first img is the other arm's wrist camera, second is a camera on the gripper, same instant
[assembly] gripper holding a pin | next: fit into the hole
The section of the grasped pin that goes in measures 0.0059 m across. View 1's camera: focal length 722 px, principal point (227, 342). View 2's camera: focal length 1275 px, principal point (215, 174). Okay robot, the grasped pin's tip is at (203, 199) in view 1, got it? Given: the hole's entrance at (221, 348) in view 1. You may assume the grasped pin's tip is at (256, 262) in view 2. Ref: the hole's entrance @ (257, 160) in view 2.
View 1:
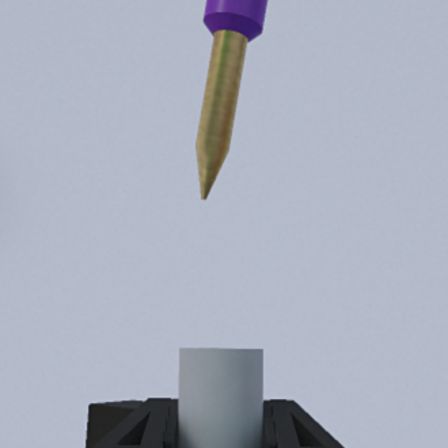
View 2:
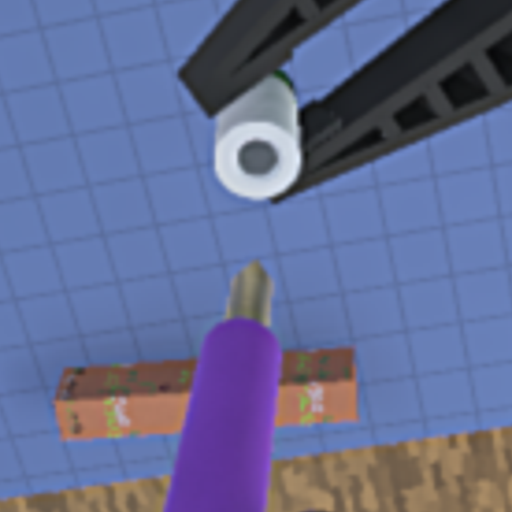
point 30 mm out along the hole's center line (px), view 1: (223, 169)
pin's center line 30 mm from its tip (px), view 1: (233, 24)
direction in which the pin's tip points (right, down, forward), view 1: [-0.17, 0.99, 0.03]
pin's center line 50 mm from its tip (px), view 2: (227, 437)
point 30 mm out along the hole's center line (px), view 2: (257, 254)
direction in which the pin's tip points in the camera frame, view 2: [0.10, -0.33, 0.94]
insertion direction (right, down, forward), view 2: [0.03, -0.46, 0.89]
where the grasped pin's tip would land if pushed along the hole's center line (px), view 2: (256, 182)
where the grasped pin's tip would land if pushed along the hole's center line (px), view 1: (201, 347)

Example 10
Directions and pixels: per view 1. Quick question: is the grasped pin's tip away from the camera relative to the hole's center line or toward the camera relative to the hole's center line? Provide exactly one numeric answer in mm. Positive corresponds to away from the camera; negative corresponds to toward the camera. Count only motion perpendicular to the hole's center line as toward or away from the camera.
+2.5

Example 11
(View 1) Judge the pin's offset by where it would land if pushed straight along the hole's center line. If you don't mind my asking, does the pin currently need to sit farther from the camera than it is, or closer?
closer

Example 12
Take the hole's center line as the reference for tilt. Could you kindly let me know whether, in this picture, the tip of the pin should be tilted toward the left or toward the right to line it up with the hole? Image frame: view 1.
The tip should be tilted toward the right.

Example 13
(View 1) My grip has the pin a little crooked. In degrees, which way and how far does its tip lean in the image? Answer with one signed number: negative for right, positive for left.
9°

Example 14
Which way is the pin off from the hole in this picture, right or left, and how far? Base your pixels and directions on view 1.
Left, 3.3 mm

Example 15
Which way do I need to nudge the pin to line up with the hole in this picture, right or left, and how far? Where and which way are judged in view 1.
Right, 3.3 mm

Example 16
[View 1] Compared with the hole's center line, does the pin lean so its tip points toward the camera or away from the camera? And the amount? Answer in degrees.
away, 1°

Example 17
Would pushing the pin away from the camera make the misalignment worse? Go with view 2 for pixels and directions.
Yes

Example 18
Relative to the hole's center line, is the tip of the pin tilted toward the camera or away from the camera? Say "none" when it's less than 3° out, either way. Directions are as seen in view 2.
away

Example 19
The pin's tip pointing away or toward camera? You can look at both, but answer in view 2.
away
